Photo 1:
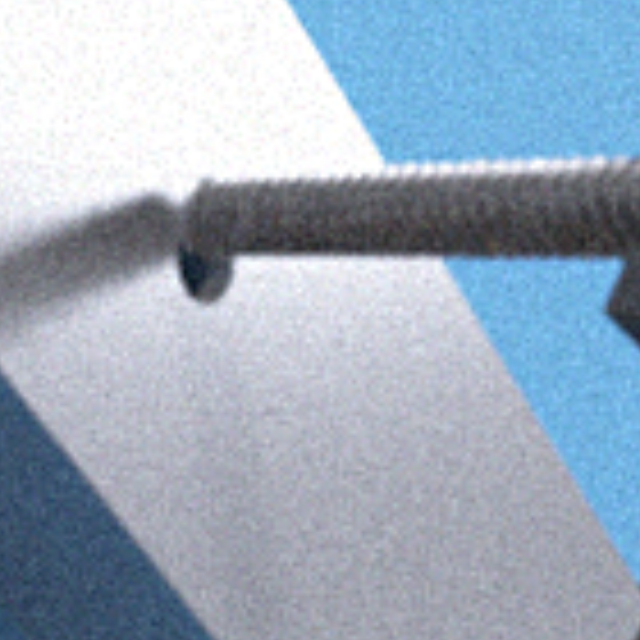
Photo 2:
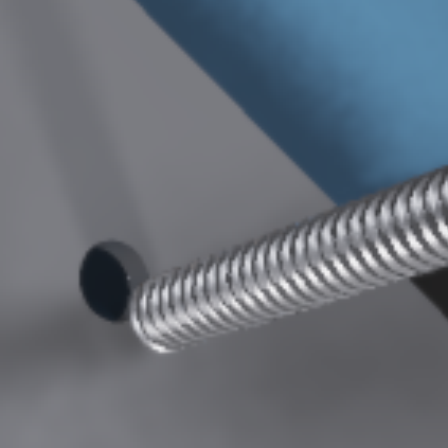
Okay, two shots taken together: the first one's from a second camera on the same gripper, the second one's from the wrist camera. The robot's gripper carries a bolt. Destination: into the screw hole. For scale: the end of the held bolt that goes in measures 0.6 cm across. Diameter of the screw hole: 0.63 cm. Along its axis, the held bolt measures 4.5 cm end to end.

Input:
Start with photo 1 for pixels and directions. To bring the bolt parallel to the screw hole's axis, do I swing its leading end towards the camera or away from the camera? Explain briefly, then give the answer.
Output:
Leading end at (205, 215)
30 mm back along its center line: (592, 209)
If it were straight, that would be at (601, 188)
The difference has a component of 8.8 px towards the camera
At about 9.9 px/mm, that's 8.8 / 9.9 = 0.9 mm
Its back end leans asin(0.9 / 30) = 2° that way, so its leading end points away from the camera
Final answer: Towards
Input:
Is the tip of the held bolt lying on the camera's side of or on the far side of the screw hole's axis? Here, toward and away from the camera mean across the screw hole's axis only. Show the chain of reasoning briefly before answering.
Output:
Photo 1: leading end at (205, 215), screw hole at (206, 260)
Photo 2: leading end at (160, 315), screw hole at (114, 281)
Let g be the gap along the axis, d the offset away from photo 1's camera, and s the offset downward in photo 1
s ≈ -3.1 mm
In photo 1 it looks 0.0 mm out along the axis: 0.75 g + 0.67 d + 0.01 s = 0.0
In photo 2 it looks 2.4 mm out along the axis: 0.58 g - 0.8 d + 0.14 s = 2.4
Solving: g = 1.9 mm, d = -2.1 mm
Final answer: Camera's side
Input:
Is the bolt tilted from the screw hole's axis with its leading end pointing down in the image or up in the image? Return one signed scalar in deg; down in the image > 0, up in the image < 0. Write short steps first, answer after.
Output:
Leading end at (205, 215)
30 mm back along its center line: (592, 209)
If it were straight, that would be at (601, 188)
The difference has a component of 21.2 px down in the image
At about 17.56 px/mm, that's 21.2 / 17.56 = 1.2 mm
Its back end leans asin(1.2 / 30) = 2° that way, so its leading end points up in the image
Final answer: -2
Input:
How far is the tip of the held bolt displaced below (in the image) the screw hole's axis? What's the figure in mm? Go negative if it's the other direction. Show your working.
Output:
Leading end at (205, 215), screw hole at (206, 260)
Gap along the axis ≈ 1.9 mm
Pushed straight in, it lands at (184, 217)
Its miss has a component of 44.8 px up in the image
Scale that way ≈ 14.26 px/mm
Offset = 44.8 / 14.26 = 3.1 mm
Final answer: -3.1
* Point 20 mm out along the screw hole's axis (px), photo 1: (447, 249)
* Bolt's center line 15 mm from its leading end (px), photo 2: (295, 268)
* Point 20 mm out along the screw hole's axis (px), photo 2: (288, 224)
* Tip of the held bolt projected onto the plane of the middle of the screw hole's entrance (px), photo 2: (144, 319)
